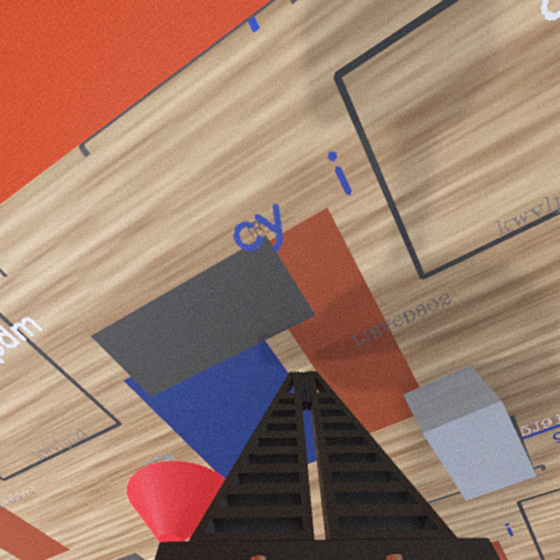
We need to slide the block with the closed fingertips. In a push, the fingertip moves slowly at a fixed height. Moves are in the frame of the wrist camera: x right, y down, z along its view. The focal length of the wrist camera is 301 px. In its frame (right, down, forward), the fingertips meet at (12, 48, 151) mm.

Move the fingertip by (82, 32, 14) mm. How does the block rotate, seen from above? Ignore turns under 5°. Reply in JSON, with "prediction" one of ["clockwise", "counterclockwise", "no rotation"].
{"prediction": "no rotation"}

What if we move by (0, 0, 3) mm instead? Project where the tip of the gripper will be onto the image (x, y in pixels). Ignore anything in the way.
(302, 373)
